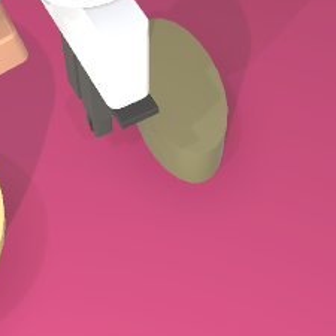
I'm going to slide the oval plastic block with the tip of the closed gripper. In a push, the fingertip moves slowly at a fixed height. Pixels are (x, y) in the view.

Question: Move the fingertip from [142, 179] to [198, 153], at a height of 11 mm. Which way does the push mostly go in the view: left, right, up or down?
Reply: right

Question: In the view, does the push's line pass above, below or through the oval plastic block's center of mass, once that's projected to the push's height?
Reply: Below it

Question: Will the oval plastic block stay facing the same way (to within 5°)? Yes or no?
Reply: No
